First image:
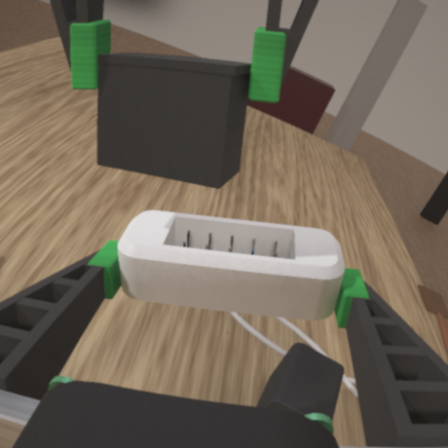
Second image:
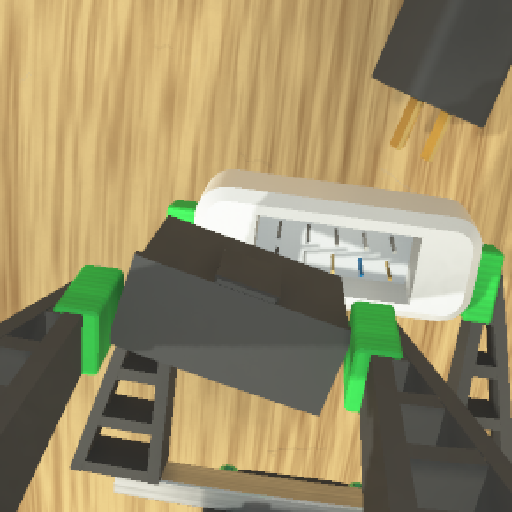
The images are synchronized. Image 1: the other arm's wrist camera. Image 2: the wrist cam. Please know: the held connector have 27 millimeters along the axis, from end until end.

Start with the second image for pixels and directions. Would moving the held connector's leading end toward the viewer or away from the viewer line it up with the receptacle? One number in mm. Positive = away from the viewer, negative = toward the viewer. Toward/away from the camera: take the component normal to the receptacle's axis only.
0.9
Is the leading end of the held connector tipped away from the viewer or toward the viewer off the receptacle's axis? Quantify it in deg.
5° away
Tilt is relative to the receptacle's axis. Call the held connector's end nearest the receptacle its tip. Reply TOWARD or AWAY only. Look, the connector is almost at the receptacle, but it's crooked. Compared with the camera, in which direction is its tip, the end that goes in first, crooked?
AWAY
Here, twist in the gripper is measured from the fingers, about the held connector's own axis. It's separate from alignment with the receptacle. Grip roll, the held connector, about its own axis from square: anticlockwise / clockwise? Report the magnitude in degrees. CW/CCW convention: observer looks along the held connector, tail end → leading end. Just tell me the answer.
13° clockwise
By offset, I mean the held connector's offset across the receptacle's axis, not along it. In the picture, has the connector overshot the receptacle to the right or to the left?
It has overshot to the left.
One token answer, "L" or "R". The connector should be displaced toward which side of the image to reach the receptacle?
R
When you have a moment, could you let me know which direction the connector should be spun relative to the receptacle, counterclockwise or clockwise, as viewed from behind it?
Counterclockwise
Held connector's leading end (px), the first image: (167,168)
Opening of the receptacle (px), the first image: (231,236)
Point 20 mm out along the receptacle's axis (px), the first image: (237,166)
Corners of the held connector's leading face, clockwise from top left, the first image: (96,165), (126,151), (239,172), (219,189)
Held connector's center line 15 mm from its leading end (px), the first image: (171,109)
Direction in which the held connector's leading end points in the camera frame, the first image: [-0.12, 0.89, 0.43]
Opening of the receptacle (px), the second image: (334,261)
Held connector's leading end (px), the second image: (242,281)
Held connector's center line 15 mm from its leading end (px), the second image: (235,309)
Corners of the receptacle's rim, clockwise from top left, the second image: (257,215), (422,237), (409,305), (249,284)
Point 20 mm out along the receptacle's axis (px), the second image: (336,301)
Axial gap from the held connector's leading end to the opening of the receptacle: 17.4 mm
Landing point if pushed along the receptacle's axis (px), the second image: (250,248)
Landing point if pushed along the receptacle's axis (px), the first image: (167,228)
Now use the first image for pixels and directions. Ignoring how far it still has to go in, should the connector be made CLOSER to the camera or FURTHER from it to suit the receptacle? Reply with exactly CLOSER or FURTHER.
CLOSER
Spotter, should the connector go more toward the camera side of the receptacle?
Yes
